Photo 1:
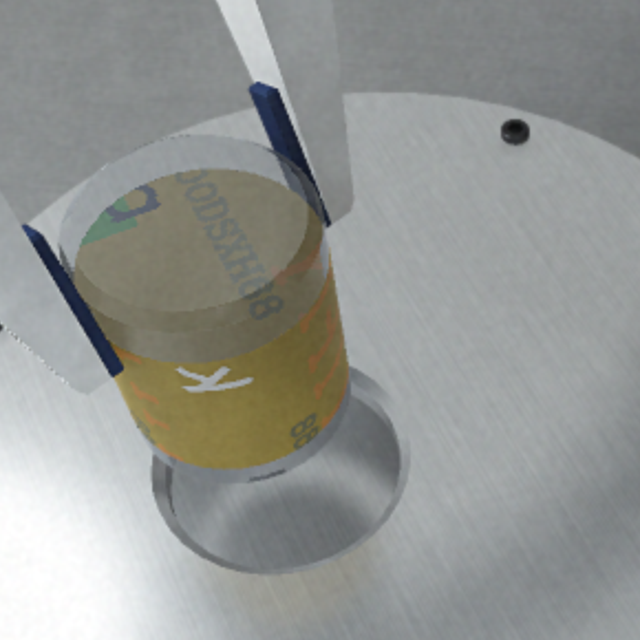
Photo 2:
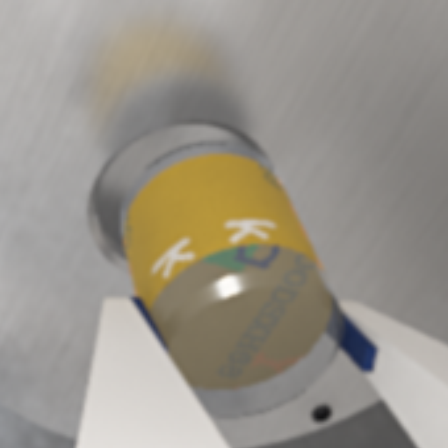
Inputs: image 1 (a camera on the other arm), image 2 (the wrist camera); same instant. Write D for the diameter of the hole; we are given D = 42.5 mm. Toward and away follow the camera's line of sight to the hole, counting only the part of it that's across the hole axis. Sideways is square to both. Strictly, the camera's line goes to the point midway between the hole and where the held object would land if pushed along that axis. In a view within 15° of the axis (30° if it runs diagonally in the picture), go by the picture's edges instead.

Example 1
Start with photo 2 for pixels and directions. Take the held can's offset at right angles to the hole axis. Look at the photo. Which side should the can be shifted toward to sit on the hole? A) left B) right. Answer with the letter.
A

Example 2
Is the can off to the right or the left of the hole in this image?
The right

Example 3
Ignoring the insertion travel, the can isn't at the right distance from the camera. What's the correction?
Move it farther from the camera.

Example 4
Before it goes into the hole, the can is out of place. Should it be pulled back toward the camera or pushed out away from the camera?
Pushed out

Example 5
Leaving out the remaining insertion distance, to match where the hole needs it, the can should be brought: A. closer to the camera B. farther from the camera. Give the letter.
B
